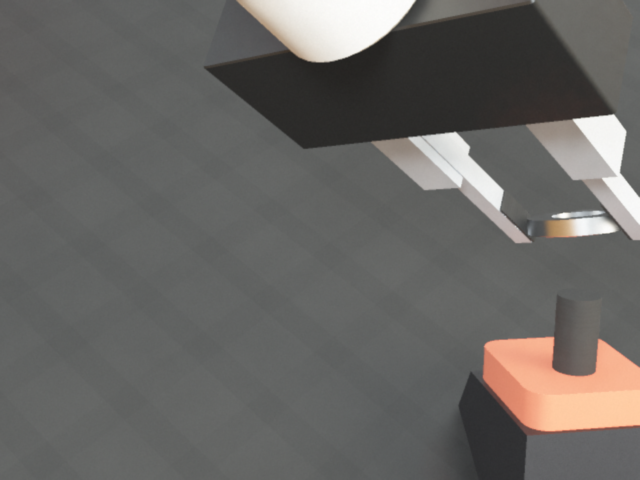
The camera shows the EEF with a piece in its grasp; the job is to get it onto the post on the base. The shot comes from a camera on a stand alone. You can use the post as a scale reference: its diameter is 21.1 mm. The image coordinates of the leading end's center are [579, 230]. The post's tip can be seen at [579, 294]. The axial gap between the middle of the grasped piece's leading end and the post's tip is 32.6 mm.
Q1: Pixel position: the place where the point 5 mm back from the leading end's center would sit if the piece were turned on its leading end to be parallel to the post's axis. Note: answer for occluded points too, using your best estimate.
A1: [580, 220]
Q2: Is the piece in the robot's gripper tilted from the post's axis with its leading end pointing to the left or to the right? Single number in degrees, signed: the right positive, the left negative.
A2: 8.5
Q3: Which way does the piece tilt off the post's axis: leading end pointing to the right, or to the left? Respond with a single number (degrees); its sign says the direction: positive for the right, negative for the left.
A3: 8.5
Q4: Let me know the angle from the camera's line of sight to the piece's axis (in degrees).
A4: 83.9°
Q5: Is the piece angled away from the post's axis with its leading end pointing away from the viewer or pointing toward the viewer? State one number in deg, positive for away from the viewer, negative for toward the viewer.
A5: -6.4
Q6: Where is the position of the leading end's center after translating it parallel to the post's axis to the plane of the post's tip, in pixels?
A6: [574, 296]
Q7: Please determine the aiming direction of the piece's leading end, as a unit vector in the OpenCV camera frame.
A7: [0.10, 0.99, 0.09]
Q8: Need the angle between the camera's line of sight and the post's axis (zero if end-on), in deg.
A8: 73.7°
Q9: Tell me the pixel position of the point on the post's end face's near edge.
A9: [578, 300]
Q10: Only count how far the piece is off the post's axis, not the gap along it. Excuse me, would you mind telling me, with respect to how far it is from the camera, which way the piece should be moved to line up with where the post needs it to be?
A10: Farther from the camera
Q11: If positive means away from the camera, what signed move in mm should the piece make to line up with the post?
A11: +4.2 mm
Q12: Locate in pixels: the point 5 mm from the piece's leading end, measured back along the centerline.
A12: [578, 219]
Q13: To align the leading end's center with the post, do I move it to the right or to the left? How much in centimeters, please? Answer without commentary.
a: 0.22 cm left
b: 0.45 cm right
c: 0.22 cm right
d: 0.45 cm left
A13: c
